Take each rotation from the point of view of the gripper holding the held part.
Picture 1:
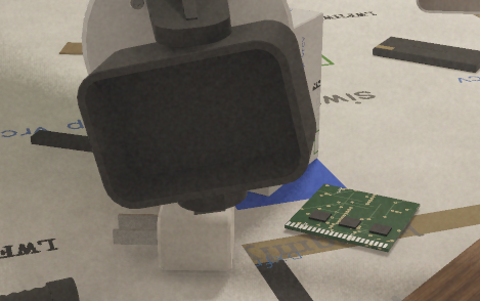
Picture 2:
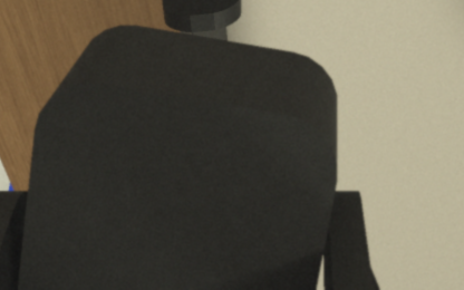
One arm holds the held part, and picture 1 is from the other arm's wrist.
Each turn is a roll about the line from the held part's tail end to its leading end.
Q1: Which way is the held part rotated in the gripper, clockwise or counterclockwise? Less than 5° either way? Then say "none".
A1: clockwise
